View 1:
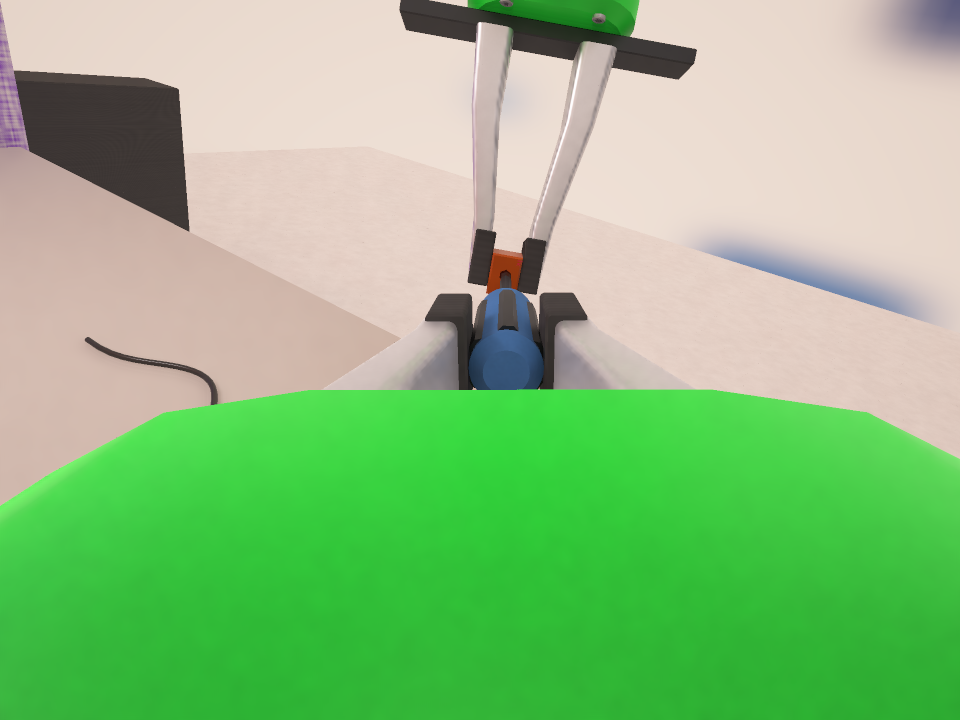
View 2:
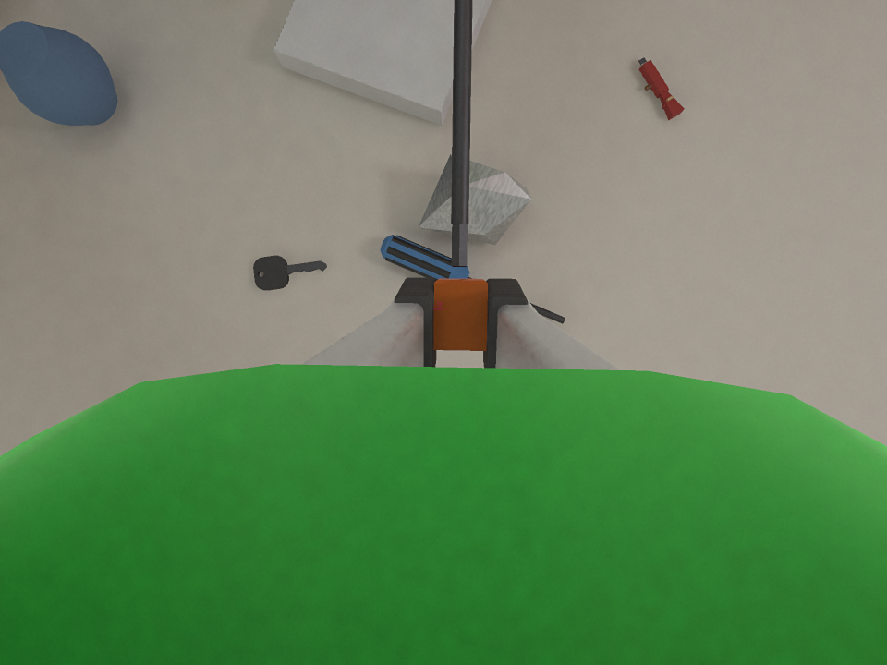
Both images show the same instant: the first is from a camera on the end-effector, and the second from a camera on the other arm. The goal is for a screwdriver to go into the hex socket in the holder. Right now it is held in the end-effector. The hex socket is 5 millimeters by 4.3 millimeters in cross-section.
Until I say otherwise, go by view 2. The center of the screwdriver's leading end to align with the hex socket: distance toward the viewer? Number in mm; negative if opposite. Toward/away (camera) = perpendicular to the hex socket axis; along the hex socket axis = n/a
0.0

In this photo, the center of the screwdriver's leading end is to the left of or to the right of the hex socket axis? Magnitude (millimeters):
0.2 mm left

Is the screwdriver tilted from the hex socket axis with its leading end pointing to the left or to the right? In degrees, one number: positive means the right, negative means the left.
0
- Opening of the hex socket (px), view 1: (505, 275)
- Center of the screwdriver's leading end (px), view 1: (505, 276)
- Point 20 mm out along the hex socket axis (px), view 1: (505, 284)
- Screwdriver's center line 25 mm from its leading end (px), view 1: (505, 288)
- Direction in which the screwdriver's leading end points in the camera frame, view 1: [0.04, -0.30, 0.95]
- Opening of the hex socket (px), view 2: (459, 279)
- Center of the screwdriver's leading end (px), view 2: (459, 266)
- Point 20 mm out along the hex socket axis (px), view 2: (461, 193)
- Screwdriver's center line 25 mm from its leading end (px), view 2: (460, 158)
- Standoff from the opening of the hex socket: 2.9 mm
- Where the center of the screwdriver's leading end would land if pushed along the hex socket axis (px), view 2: (458, 279)
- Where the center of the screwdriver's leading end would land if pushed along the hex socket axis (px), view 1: (505, 275)
